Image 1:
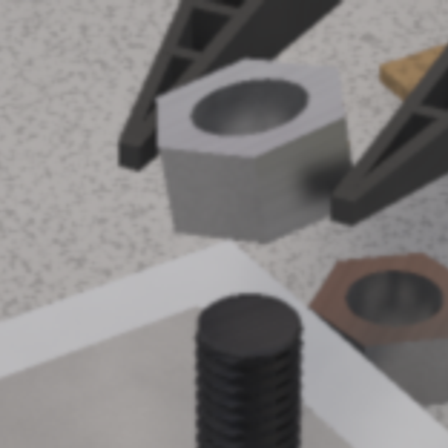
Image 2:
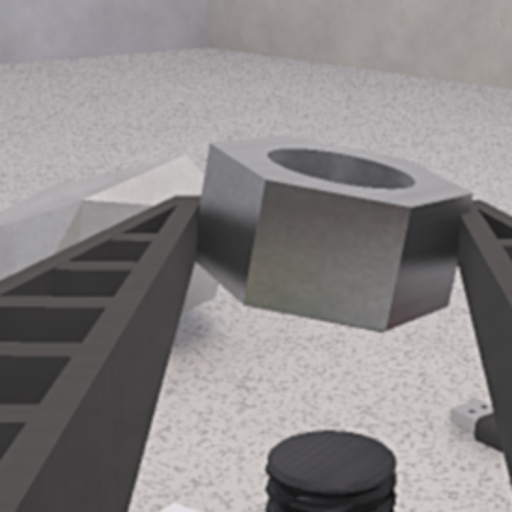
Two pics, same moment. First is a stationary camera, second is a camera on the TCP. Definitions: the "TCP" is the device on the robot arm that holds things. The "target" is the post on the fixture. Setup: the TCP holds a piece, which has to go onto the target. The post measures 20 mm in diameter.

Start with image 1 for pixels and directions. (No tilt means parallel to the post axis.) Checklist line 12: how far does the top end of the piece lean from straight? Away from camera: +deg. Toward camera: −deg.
4.2°

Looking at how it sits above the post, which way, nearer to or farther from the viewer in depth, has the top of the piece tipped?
Away from the viewer

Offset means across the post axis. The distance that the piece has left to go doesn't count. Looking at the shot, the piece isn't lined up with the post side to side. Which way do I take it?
Left

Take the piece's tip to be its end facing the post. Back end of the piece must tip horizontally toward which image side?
Right

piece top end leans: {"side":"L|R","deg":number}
{"side":"L","deg":8.9}
